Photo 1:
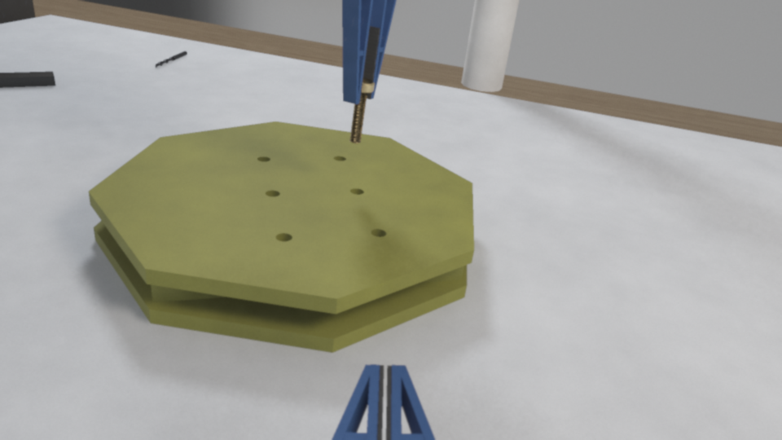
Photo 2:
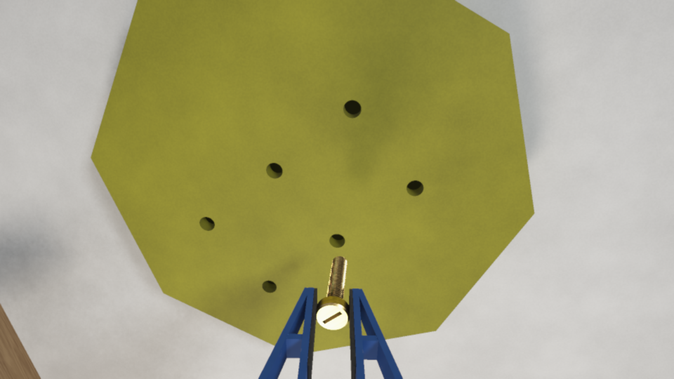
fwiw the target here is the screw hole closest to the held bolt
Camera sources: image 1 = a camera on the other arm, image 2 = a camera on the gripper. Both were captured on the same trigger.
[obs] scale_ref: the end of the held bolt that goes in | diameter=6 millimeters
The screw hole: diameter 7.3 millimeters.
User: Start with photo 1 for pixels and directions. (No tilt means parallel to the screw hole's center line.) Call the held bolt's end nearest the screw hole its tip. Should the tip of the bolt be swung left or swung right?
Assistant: It should be swung right.
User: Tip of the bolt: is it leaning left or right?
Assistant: Left.
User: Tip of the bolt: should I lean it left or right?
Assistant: Right.
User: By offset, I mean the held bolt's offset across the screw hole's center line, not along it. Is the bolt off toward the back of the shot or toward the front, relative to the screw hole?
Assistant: Toward the back
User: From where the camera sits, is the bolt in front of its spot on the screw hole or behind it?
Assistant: behind
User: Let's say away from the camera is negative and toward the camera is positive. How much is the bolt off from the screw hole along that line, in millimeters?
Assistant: -5.0 mm
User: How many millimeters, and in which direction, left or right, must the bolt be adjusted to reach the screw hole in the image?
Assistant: 3.3 mm, right
